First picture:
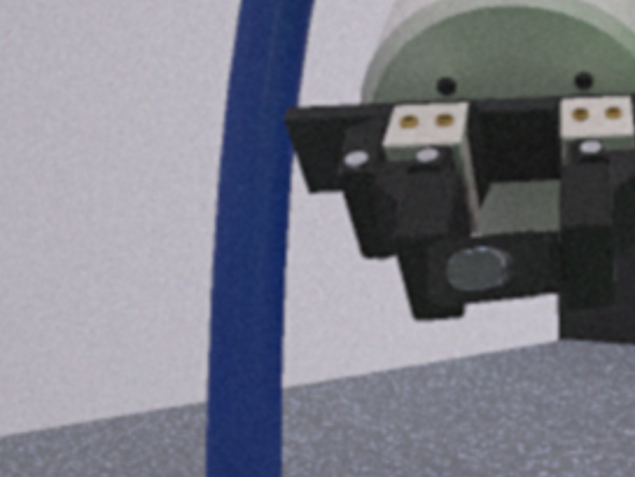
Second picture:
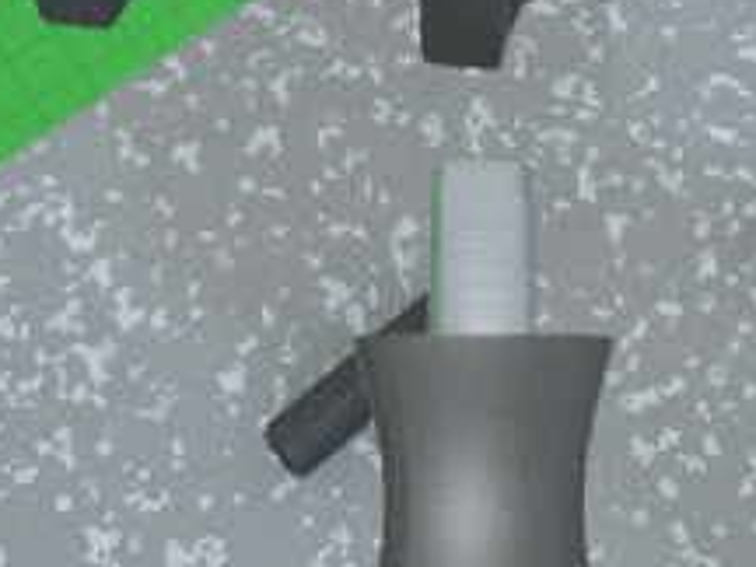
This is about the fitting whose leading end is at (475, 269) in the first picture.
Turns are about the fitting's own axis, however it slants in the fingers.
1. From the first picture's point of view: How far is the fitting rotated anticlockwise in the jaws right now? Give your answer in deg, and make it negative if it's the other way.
2
